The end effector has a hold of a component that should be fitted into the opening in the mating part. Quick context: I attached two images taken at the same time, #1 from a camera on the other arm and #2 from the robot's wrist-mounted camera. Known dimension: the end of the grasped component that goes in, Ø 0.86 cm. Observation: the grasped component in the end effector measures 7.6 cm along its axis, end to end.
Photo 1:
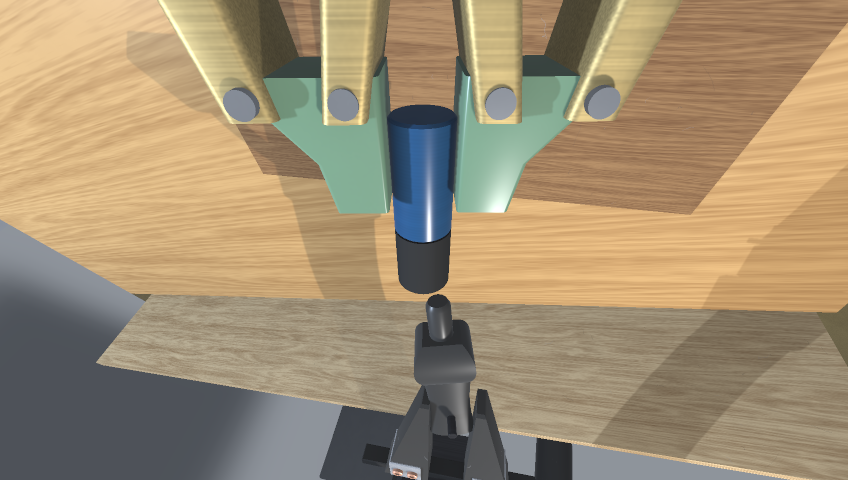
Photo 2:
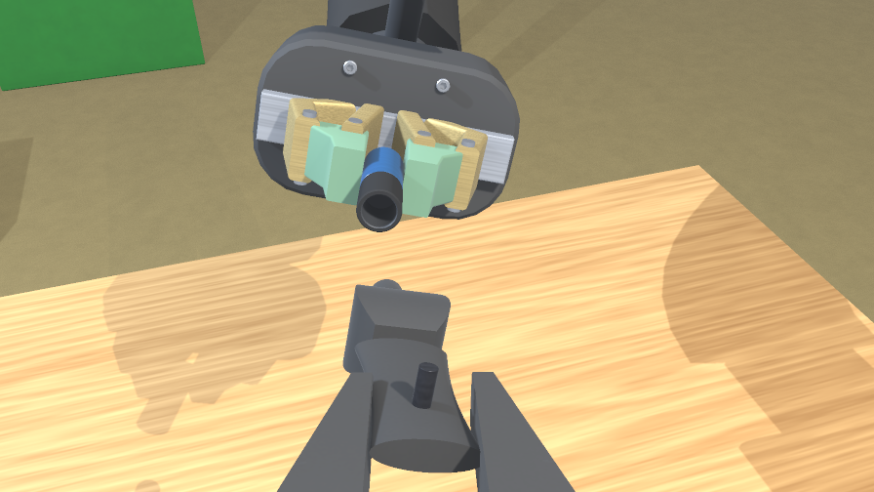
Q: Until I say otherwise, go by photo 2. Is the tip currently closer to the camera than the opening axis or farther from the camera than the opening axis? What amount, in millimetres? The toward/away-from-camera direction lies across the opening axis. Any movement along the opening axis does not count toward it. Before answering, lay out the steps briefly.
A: Photo 2: tip at x=385, y=292, opening at x=379, y=211
Photo 1: tip at x=437, y=300, opening at x=423, y=276
Let g be the gap along the axis, d the offset away from photo 2's camera, and s the offset to the right in photo 2
s ≈ 3.3 mm
In photo 2 it looks 20.7 mm out along the axis: 0.37 g + 0.93 d - 0.02 s = 20.7
In photo 1 it looks 8.1 mm out along the axis: 0.72 g - 0.69 d + 0.07 s = 8.1
Solving: g = 23.4 mm, d = 13.0 mm
=> Farther, 13.0 mm
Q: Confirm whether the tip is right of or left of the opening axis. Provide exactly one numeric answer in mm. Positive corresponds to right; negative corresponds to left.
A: 3.3
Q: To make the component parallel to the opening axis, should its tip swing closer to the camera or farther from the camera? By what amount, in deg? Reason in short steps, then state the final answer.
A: Tip at x=385, y=292
50 mm back along its center line: x=409, y=382
If it were straight, that would be at x=378, y=405
The difference has a component of 22.4 px closer to the camera
At about 4.16 px/mm, that's 22.4 / 4.16 = 5.4 mm
Its back end leans asin(5.4 / 50) = 6° that way, so its tip points farther from the camera
=> Closer, 6°
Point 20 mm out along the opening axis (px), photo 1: x=423, y=325
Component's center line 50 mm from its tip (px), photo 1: x=448, y=392
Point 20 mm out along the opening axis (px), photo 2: x=376, y=239
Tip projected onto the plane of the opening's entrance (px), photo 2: x=387, y=254
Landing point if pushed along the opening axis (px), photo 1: x=439, y=245
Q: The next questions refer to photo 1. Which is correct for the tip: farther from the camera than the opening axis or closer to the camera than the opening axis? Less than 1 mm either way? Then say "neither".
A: Farther
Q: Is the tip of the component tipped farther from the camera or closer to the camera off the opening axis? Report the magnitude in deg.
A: Farther, 7°
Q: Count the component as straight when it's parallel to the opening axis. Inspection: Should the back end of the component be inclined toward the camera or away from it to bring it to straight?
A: The back end should be inclined 7° away from the camera.
